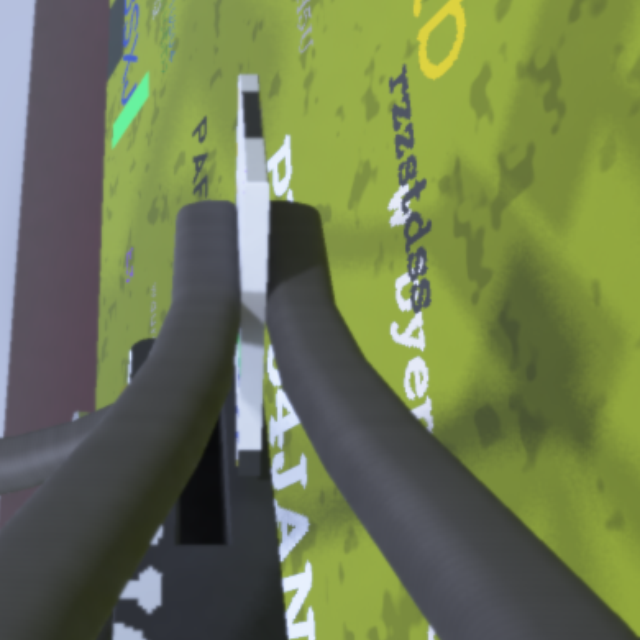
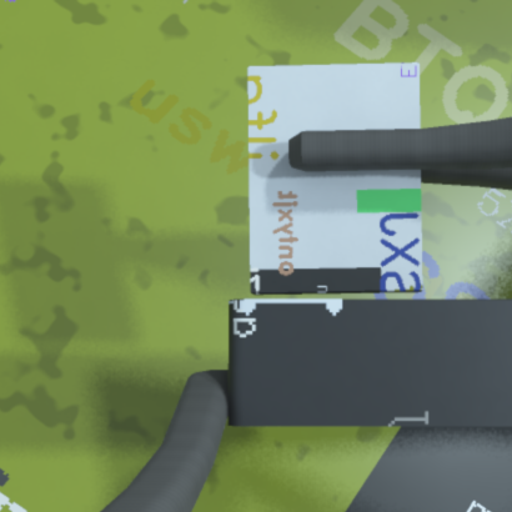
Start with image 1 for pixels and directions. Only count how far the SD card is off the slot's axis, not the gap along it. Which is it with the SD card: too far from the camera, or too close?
Too far from the camera, 5.3 mm.
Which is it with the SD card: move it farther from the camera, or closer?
Move it closer to the camera, 5.3 mm.
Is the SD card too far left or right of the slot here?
right
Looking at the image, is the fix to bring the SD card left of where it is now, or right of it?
The fix is to bring it left.
